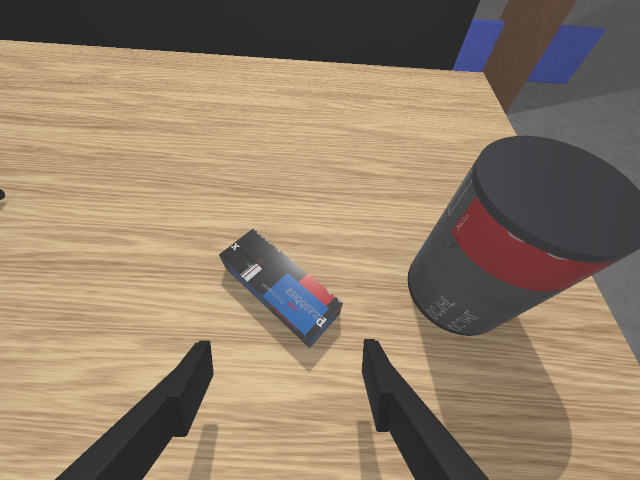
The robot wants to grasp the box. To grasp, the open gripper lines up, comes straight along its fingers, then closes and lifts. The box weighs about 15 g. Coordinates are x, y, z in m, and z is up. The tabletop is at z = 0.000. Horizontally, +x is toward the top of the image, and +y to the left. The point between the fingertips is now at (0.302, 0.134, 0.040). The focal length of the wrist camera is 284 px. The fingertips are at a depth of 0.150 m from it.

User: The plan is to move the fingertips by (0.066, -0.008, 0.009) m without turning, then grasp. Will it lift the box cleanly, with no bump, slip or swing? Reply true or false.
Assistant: false
